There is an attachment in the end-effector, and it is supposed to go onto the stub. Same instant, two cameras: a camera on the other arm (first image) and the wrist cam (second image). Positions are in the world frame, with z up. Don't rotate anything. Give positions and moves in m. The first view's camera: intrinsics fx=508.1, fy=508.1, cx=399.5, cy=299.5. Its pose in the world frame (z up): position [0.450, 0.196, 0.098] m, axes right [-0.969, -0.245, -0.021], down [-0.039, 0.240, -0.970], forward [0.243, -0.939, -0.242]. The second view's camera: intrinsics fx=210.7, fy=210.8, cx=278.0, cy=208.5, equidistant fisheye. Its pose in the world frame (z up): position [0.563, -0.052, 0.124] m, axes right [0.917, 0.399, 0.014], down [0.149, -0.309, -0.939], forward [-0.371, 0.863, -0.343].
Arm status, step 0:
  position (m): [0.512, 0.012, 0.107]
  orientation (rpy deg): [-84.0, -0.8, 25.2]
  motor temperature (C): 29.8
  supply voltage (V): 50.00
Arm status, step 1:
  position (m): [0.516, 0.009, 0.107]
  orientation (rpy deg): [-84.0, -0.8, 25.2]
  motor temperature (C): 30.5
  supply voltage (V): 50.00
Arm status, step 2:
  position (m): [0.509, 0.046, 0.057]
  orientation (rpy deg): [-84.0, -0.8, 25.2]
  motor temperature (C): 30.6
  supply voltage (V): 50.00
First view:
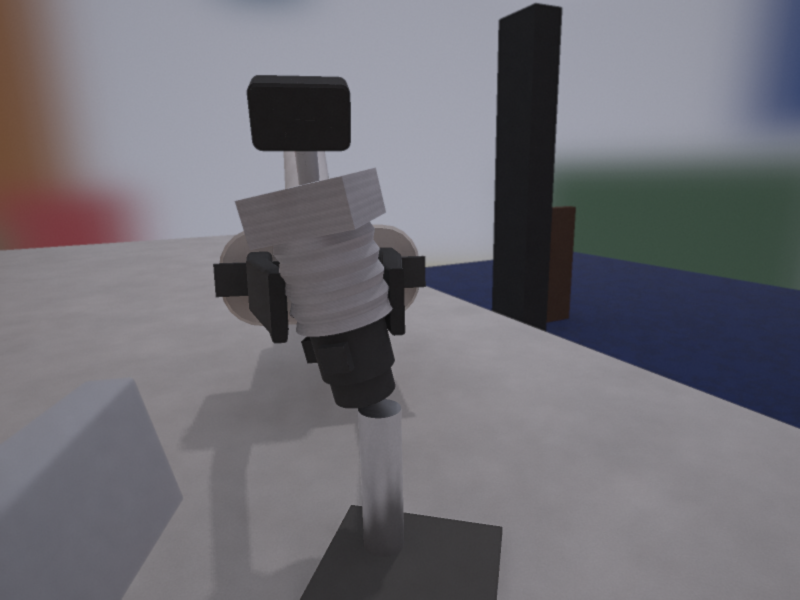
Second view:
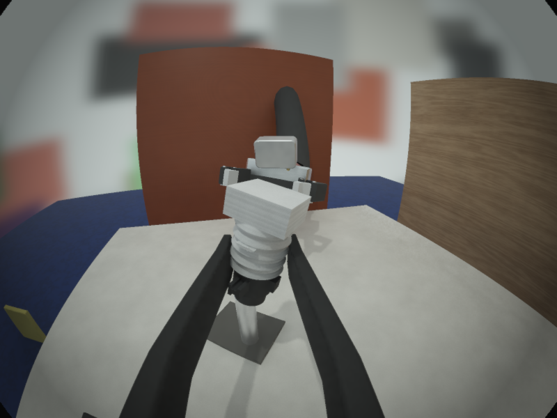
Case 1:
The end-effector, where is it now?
[0.509, 0.046, 0.057]
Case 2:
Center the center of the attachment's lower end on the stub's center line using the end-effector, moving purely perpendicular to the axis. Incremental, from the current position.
[-0.006, 0.002, 0.000]
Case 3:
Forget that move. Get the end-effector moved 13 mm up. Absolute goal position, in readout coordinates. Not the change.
[0.509, 0.046, 0.070]
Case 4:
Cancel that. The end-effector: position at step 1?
[0.516, 0.009, 0.107]
